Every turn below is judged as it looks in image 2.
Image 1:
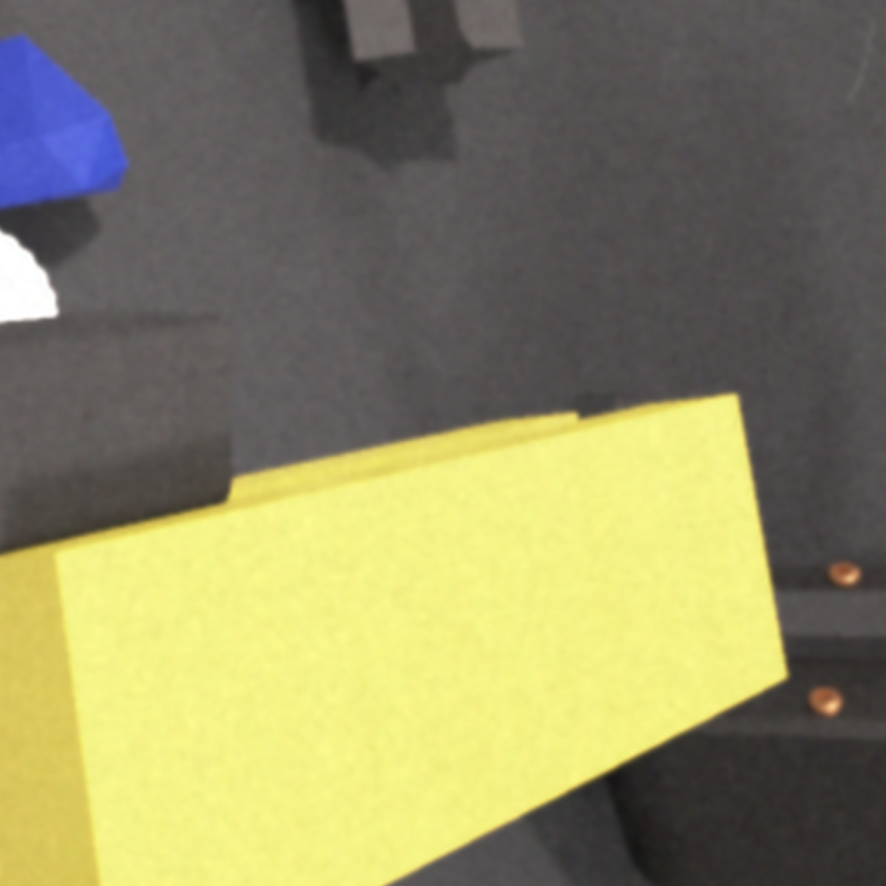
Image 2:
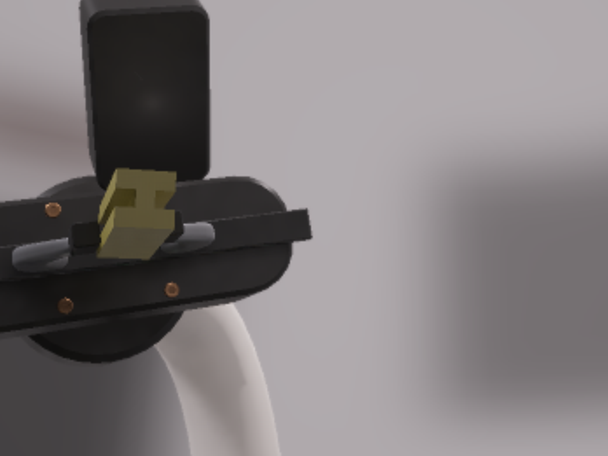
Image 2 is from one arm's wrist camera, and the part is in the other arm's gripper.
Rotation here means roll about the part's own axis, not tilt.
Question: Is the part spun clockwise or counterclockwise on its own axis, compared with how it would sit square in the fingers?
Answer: clockwise
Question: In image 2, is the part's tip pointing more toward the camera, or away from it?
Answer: toward
